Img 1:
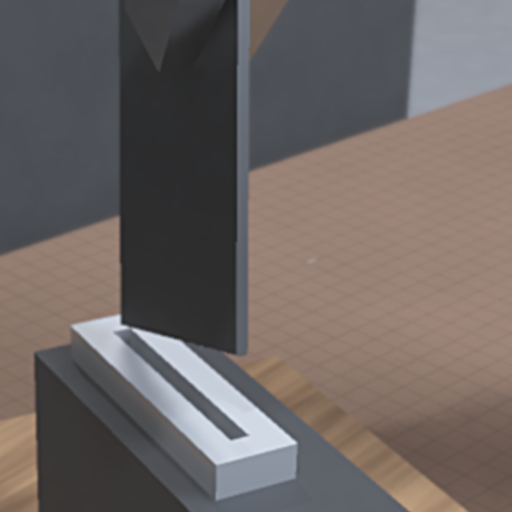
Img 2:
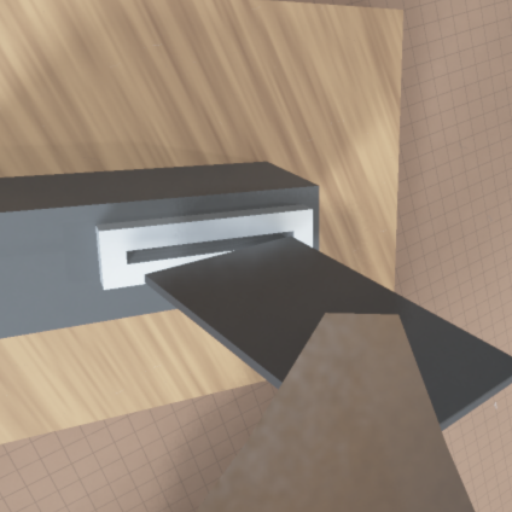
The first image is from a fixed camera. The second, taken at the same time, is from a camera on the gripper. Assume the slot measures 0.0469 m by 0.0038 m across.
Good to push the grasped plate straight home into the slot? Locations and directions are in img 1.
No. Tilt the grasped plate's tail end 19° closer to the camera, pivoting on its tip. Then push it straight in.
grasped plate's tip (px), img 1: (180, 339)
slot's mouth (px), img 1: (177, 381)
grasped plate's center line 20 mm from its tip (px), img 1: (180, 229)
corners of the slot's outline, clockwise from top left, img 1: (112, 331), (130, 327), (249, 435), (230, 440)
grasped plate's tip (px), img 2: (224, 256)
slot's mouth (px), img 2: (215, 246)
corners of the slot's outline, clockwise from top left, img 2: (125, 251), (293, 230), (293, 242), (126, 264)
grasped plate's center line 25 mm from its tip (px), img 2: (281, 293)
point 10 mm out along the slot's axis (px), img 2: (225, 256)
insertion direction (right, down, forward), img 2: [-0.50, -0.22, 0.83]
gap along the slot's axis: 0.0084 m
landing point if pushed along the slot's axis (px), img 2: (215, 248)
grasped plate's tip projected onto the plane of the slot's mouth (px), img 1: (179, 380)
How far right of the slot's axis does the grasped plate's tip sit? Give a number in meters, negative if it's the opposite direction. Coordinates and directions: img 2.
0.0000
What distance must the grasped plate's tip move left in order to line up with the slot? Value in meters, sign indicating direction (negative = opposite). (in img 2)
0.0000
